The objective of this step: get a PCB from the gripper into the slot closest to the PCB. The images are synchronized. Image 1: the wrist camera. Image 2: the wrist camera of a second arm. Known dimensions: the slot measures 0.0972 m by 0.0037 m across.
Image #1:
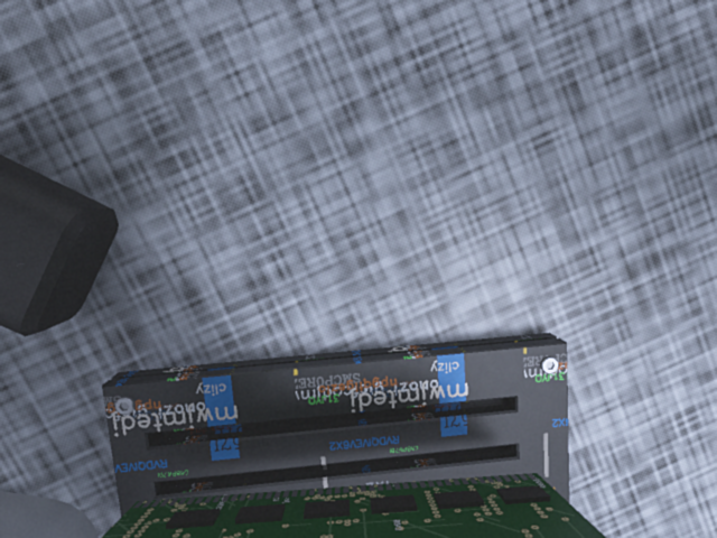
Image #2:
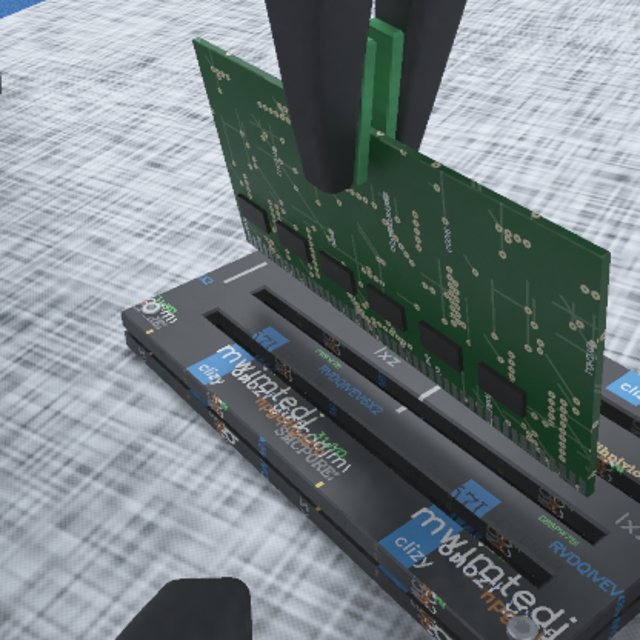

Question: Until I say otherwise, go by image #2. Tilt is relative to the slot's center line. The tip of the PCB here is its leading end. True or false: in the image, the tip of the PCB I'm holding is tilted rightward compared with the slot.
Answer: True

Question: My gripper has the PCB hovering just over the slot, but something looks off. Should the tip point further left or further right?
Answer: Further left.

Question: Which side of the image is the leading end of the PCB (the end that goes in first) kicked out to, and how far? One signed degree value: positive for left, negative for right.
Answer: -6°

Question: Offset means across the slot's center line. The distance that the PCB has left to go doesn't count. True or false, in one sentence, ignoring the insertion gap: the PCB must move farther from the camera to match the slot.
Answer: True, it must move farther from the camera.

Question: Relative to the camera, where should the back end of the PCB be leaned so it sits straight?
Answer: Away from the camera

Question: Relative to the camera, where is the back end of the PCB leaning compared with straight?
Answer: Toward the camera

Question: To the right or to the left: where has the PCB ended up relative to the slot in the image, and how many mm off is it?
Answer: To the left, 1.9 mm

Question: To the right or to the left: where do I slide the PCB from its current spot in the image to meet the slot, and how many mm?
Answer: To the right, 1.9 mm

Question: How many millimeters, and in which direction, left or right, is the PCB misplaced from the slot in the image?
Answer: 1.9 mm, left
